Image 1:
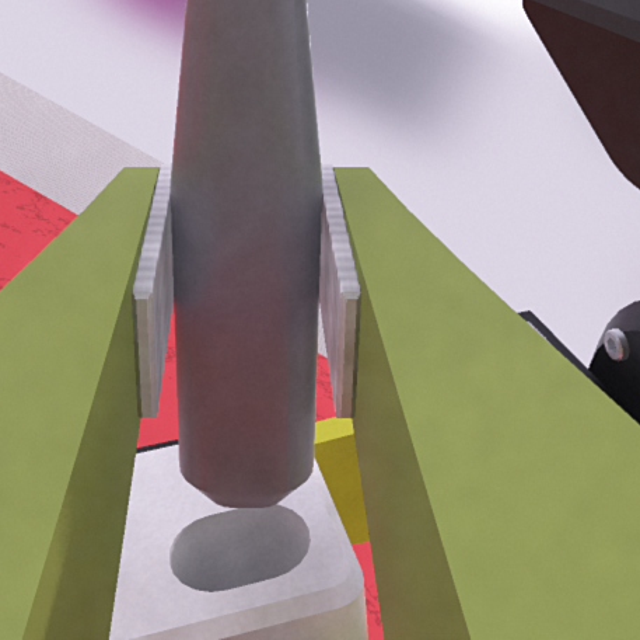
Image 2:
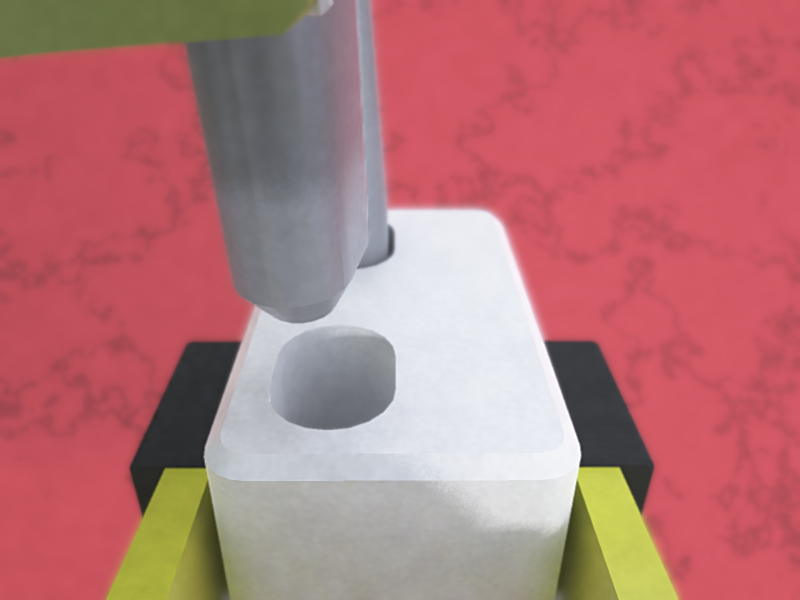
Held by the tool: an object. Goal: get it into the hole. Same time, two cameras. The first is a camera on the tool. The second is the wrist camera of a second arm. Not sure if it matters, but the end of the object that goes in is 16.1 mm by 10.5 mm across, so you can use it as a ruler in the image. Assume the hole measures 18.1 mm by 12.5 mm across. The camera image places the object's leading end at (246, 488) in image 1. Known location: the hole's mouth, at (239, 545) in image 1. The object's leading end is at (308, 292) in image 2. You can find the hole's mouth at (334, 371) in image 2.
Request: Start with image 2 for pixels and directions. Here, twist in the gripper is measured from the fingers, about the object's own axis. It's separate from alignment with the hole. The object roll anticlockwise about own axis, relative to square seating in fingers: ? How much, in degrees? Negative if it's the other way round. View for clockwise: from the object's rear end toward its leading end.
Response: 0.0
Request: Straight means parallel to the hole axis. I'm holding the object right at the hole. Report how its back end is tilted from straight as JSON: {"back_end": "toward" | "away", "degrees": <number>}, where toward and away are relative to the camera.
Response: {"back_end": "toward", "degrees": 5.5}
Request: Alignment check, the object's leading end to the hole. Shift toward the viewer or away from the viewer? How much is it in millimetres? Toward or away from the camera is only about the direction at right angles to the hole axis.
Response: 1 mm away
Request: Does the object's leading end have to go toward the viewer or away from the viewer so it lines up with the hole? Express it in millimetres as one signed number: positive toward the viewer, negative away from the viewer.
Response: -1
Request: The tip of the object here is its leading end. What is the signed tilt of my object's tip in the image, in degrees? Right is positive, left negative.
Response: 2.4°
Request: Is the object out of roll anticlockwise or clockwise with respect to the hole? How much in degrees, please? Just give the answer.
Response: 11.9 degrees clockwise
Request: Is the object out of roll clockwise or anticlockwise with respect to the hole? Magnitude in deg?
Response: 11.9 degrees clockwise
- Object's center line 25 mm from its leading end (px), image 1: (246, 308)
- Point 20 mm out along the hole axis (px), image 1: (221, 414)
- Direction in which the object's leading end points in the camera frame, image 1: [0.00, 0.93, 0.36]
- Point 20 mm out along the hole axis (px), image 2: (325, 186)
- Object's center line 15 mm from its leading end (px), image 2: (289, 139)
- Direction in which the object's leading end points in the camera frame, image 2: [0.02, 0.81, 0.58]
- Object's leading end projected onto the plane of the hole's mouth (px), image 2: (314, 380)
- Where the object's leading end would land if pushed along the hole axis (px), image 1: (254, 553)
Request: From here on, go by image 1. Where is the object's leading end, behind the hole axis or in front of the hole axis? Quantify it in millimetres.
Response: 2 mm in front
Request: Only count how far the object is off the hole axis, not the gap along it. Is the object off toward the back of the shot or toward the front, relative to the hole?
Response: Toward the front
